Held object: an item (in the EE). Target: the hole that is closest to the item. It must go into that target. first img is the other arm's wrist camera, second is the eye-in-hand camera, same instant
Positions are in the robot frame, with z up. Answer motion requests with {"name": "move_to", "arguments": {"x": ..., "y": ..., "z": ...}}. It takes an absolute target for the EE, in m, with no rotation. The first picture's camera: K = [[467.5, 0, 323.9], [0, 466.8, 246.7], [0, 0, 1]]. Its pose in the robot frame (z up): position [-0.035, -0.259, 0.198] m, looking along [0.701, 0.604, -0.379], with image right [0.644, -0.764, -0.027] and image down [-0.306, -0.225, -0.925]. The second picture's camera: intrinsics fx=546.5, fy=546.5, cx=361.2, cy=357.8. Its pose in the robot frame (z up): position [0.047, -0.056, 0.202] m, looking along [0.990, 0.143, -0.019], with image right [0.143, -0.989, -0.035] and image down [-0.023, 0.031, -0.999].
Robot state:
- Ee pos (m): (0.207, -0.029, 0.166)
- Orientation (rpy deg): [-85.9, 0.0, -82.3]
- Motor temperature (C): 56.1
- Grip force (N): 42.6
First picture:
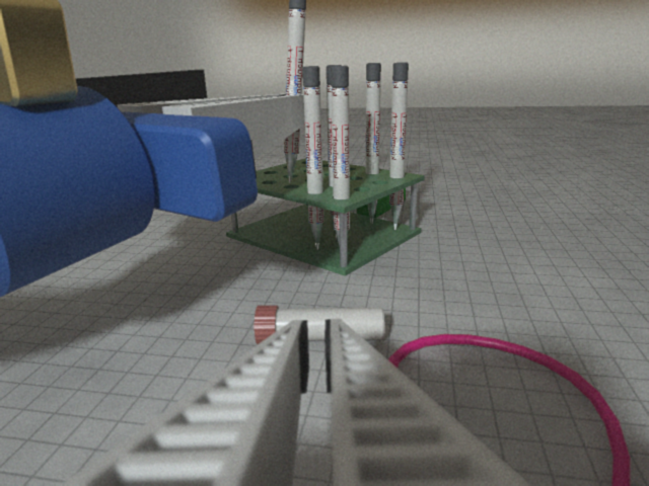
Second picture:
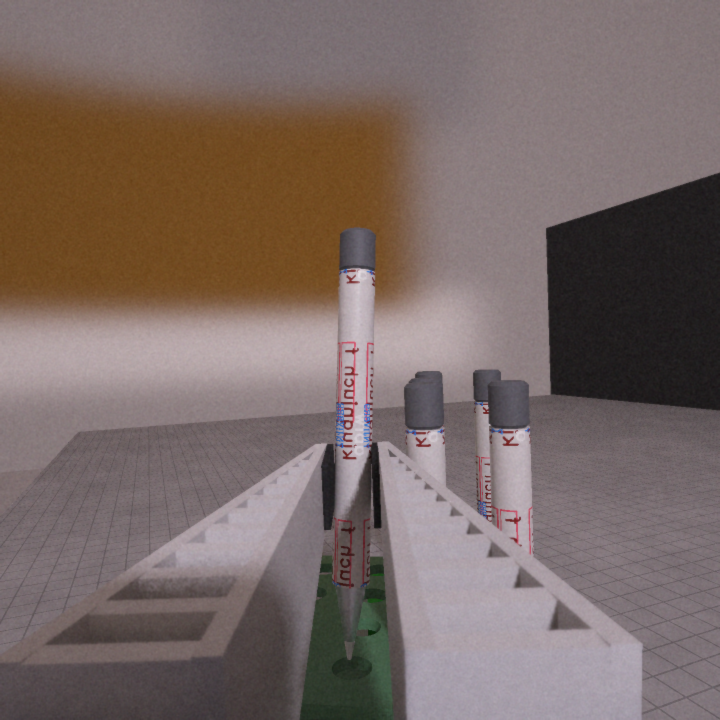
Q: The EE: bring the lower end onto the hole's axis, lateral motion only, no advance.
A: {"name": "move_to", "arguments": {"x": 0.208, "y": -0.030, "z": 0.166}}

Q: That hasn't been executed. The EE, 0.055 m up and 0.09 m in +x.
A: {"name": "move_to", "arguments": {"x": 0.297, "y": -0.029, "z": 0.221}}
